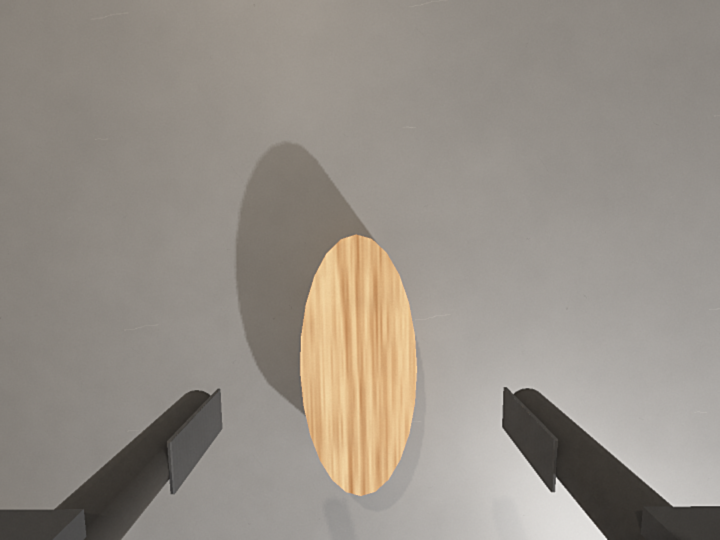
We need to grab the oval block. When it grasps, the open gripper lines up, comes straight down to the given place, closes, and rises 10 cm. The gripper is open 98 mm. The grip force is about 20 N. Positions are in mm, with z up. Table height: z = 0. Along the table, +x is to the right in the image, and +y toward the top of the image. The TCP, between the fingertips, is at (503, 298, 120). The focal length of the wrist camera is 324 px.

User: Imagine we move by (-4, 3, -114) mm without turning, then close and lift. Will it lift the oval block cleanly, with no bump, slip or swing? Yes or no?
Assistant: Yes
